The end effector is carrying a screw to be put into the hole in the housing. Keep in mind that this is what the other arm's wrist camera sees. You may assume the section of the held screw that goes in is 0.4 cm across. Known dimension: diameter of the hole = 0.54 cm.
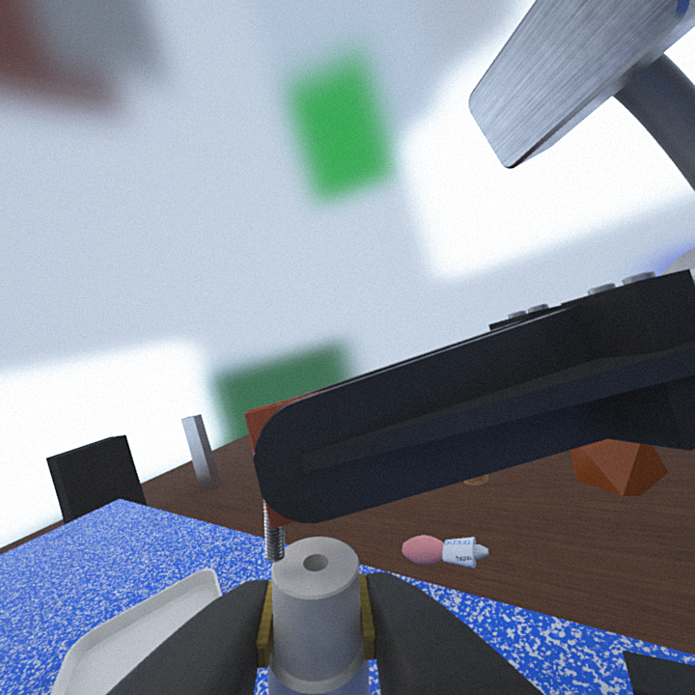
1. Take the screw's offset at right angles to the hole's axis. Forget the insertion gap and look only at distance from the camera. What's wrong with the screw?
Too close to the camera.
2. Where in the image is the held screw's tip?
(275, 556)
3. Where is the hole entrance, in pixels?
(315, 562)
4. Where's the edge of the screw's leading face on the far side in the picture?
(275, 550)
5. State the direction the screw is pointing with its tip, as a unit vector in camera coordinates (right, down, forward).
[0.03, 1.00, 0.03]
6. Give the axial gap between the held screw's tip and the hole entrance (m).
0.0034
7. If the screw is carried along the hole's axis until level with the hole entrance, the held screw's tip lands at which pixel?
(276, 572)
